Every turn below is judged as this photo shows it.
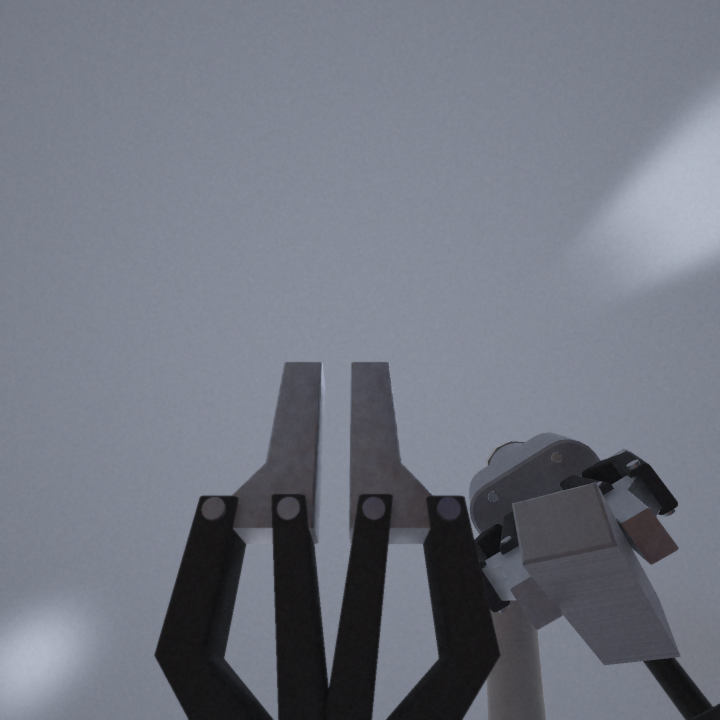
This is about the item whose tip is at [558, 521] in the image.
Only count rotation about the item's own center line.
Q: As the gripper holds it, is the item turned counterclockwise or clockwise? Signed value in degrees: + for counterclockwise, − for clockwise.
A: -19.6
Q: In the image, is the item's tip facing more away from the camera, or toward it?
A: toward
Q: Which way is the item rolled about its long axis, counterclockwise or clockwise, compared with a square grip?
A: clockwise
